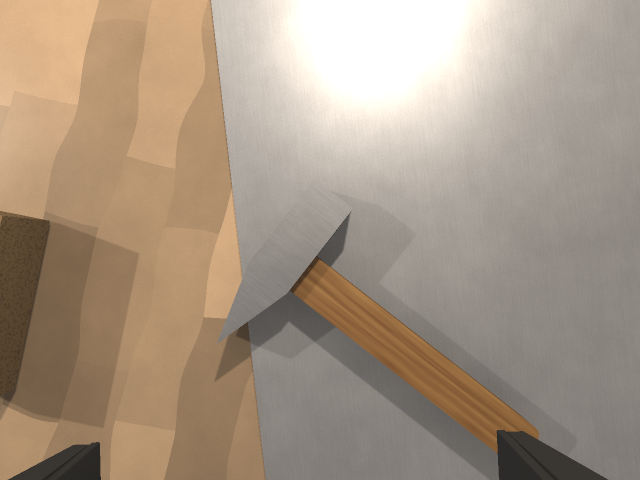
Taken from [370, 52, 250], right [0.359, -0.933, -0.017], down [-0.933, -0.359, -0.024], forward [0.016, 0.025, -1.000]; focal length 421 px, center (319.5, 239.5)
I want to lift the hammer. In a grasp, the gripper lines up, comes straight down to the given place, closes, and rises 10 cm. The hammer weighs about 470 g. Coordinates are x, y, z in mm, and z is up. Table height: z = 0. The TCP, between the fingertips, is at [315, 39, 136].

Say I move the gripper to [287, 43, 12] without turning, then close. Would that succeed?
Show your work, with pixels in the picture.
Open fingertips: [196, 397] and [384, 391]
Their height above the table: 12 mm
Way in: clear.
Between the pads: nothing. They close 10 mm to the side of it.
Answer: No

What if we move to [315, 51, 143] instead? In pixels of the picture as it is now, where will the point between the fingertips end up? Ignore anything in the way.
[252, 455]

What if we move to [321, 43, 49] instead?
[308, 353]

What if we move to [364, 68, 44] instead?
[293, 250]

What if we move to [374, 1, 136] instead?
[512, 304]

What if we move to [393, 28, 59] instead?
[394, 221]

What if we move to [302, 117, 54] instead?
[143, 336]

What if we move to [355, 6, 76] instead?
[417, 325]
